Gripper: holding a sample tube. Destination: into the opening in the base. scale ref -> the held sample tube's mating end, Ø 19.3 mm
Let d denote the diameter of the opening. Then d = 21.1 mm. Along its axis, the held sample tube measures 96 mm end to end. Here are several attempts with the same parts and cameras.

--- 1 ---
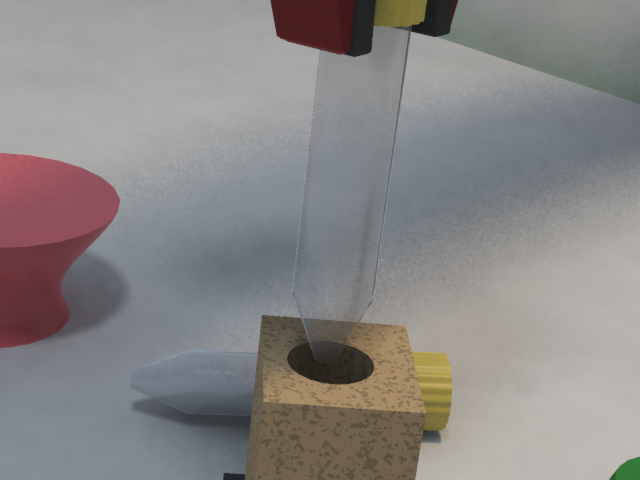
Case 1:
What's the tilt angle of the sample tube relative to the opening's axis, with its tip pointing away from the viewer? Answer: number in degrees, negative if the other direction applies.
0.0
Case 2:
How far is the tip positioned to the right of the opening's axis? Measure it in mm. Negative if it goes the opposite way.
-1.6
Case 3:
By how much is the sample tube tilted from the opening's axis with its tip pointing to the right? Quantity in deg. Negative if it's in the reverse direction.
0.0
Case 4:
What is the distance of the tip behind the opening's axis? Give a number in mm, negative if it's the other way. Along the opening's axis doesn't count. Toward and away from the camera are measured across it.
1.0
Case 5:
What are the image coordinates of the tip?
[324, 358]
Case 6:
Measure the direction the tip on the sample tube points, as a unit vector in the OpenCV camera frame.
[-0.11, 0.92, 0.39]
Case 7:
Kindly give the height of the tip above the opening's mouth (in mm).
0.2 mm

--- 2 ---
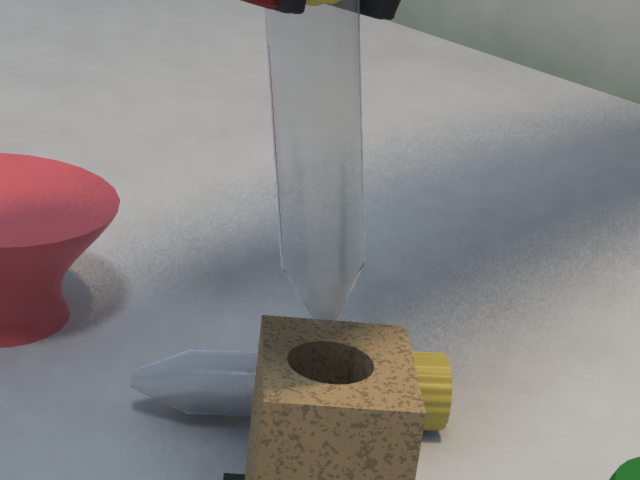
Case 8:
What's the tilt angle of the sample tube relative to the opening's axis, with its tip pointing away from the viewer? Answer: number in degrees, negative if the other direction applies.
11.5
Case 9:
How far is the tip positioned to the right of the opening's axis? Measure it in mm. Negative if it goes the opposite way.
-2.4
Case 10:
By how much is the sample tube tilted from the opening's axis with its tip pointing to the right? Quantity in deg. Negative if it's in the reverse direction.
7.7
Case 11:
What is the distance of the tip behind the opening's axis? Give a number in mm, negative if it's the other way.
-1.8
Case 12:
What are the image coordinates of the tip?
[325, 320]
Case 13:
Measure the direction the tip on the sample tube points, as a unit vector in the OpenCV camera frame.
[0.04, 0.83, 0.56]
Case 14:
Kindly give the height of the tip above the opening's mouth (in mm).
11.9 mm

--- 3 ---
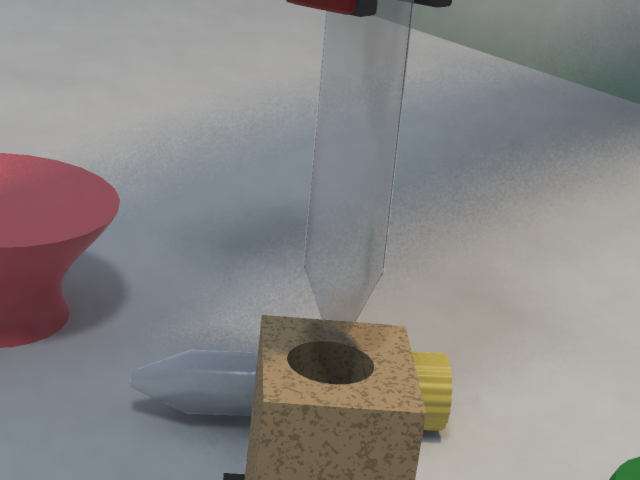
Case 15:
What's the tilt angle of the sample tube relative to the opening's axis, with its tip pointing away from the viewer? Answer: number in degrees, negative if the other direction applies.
-4.7
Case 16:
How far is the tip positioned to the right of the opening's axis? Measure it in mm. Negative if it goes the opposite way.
0.6
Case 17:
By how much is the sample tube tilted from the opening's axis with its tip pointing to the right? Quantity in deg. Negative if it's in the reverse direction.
1.6
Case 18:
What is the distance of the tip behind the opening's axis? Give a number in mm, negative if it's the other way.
4.6
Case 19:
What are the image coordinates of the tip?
[337, 334]
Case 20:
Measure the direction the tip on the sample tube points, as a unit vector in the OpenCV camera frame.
[-0.09, 0.95, 0.31]
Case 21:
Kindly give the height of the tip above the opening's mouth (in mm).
5.2 mm

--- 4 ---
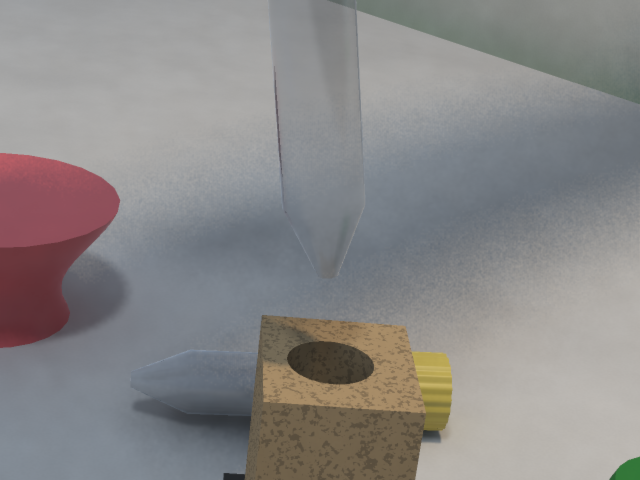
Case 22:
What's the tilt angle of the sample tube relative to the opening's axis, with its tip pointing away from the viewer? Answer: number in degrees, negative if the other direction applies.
-2.6
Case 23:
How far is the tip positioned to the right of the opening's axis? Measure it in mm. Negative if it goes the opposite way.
-3.3
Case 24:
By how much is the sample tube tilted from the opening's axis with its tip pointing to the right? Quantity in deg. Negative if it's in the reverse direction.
9.7
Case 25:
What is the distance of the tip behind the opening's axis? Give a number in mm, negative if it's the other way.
2.3
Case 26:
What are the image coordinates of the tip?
[327, 274]
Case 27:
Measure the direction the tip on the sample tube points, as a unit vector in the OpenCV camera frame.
[0.06, 0.94, 0.34]
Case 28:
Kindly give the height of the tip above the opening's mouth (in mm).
21.7 mm

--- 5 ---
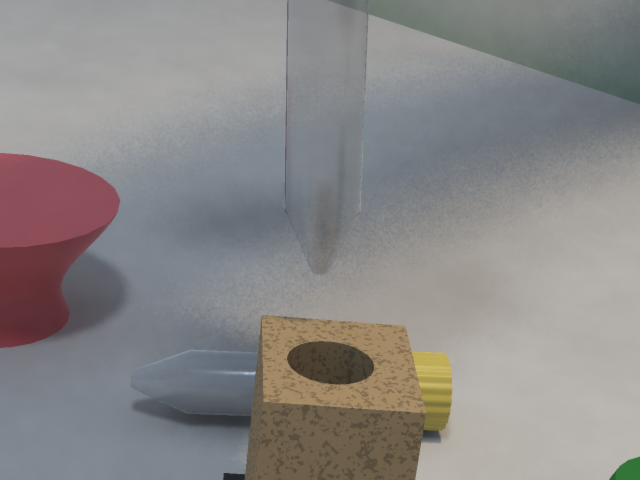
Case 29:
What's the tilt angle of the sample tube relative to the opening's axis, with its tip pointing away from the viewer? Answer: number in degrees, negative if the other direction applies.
2.0
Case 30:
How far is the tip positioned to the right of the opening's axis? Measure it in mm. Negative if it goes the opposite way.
-5.4
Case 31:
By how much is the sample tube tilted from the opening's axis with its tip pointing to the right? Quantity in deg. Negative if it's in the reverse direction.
4.9
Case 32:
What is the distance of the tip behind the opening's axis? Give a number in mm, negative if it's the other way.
27.6
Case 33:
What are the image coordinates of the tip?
[320, 270]
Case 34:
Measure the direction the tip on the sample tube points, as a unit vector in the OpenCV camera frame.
[-0.02, 0.91, 0.42]
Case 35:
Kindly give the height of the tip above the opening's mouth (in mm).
11.0 mm

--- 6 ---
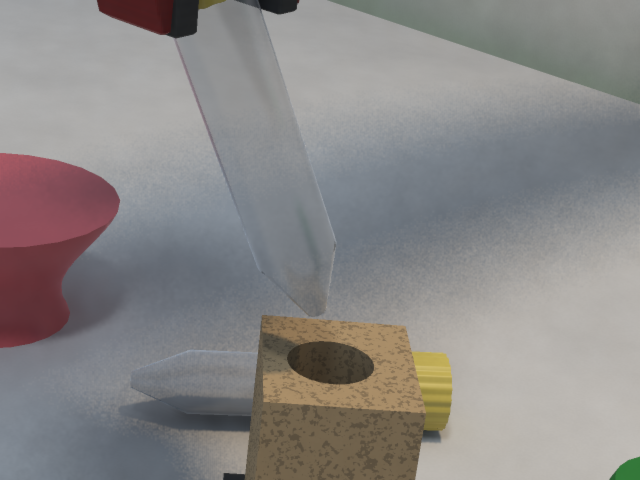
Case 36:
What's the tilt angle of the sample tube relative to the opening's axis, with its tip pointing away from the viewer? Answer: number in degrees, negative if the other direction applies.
11.6
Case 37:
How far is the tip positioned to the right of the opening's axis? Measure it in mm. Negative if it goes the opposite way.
-5.0
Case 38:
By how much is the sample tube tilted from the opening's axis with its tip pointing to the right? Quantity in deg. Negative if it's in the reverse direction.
21.1
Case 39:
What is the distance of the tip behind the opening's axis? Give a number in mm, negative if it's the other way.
2.7
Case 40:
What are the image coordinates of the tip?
[316, 310]
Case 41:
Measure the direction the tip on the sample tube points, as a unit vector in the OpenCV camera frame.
[0.27, 0.81, 0.52]
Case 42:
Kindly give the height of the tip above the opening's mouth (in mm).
11.9 mm

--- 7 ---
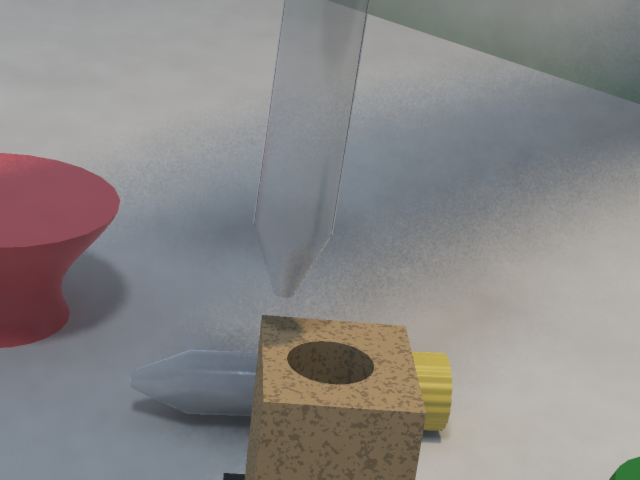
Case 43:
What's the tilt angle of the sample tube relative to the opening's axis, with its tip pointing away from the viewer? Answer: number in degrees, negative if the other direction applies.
-4.4
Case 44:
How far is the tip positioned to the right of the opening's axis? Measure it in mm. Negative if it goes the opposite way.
-13.4
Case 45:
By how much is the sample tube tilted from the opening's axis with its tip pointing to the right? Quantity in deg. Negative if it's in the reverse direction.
-1.8
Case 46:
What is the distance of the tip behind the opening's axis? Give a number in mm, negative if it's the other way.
10.9
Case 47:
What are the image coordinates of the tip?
[283, 293]
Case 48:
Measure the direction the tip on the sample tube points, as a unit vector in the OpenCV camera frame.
[-0.15, 0.94, 0.31]
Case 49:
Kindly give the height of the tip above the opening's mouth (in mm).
11.3 mm
